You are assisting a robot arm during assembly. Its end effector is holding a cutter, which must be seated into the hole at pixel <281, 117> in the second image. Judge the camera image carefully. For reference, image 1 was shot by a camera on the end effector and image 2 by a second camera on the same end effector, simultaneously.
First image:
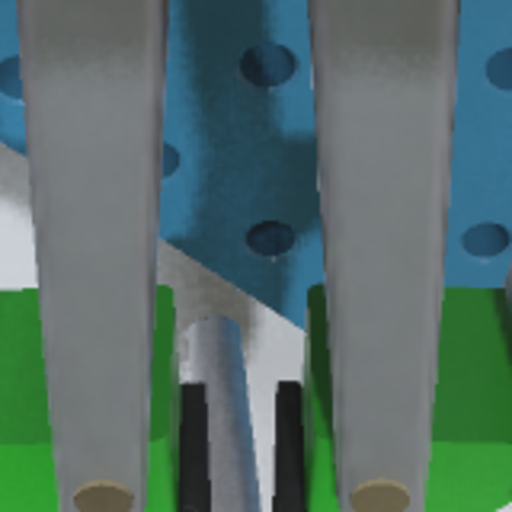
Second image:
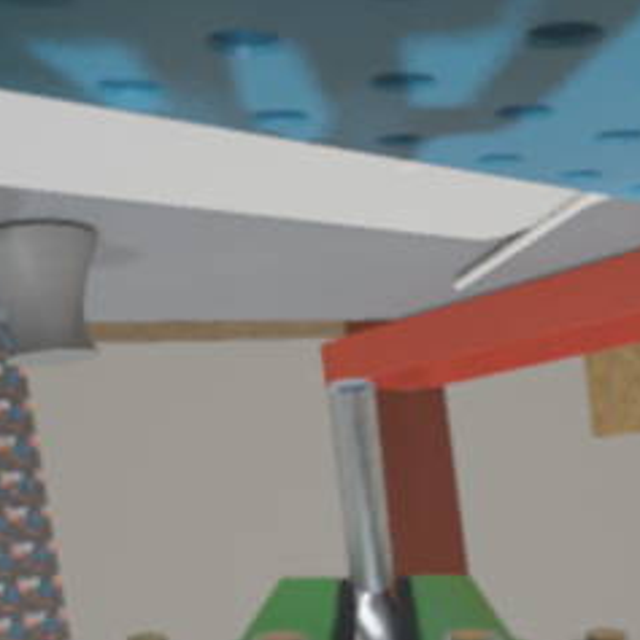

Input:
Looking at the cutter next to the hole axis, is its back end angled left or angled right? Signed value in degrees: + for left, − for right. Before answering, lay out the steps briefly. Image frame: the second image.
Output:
Leading end at x=349, y=382
30 mm back along its center line: x=371, y=580
If it were straight, that would be at x=352, y=591
The difference has a component of 20.4 px right
At about 6.74 px/mm, that's 20.4 / 6.74 = 3.0 mm
Its back end leans asin(3.0 / 30) = 6° that way, so its leading end points left
=> -6
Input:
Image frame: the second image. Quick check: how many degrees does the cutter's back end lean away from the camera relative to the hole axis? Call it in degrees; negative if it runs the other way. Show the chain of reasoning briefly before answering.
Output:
If it were straight, the cutter would be seen about 92° from end-on
It's seen about 100° from end-on
Its back end leans 100 - 92 = 8° away from the camera, so its leading end points towards the camera
=> +8
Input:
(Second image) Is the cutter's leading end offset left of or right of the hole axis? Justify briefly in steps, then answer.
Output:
Leading end at x=349, y=382, hole at x=281, y=117
Gap along the axis ≈ 34.9 mm
Pushed straight in, it lands at x=345, y=112
Its miss has a component of 64.2 px right
Scale that way ≈ 7.55 px/mm
Offset = 64.2 / 7.55 = 8.5 mm
=> Right
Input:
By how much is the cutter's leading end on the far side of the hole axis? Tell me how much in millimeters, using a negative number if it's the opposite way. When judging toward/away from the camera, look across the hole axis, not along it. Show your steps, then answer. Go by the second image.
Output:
The second image: leading end at x=349, y=382, hole at x=281, y=117
The first image: leading end at x=212, y=327, hole at x=153, y=163
Let g be the gap along the axis, d the offset away from the second image's camera, and s the offset to the right in the second image
s ≈ 8.5 mm
In the second image it looks 33.4 mm out along the axis: 0.98 g + 0.21 d - 0.01 s = 33.4
In the first image it looks 19.6 mm out along the axis: 0.64 g + 0.77 d - 0.04 s = 19.6
Solving: g = 34.8 mm, d = -3.0 mm
=> -3.0
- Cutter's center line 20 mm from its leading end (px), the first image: x=228, y=472
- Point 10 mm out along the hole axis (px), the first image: x=150, y=209
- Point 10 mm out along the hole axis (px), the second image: x=283, y=197
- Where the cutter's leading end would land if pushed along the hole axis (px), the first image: x=215, y=148
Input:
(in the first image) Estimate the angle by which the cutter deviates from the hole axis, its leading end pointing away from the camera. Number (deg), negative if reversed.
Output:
-8
